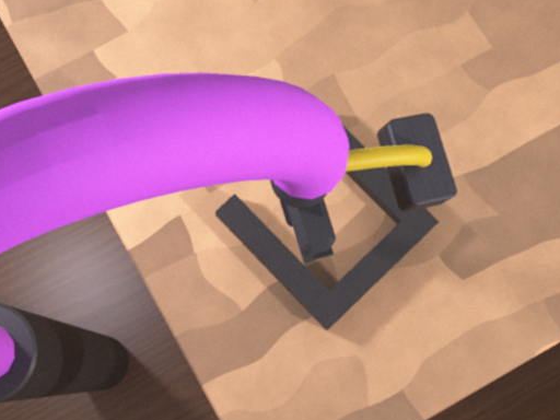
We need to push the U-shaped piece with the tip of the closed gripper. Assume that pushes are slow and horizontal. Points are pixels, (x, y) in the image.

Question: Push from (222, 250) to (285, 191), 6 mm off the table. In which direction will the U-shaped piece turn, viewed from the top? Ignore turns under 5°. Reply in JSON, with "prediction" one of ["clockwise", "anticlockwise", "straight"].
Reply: {"prediction": "clockwise"}
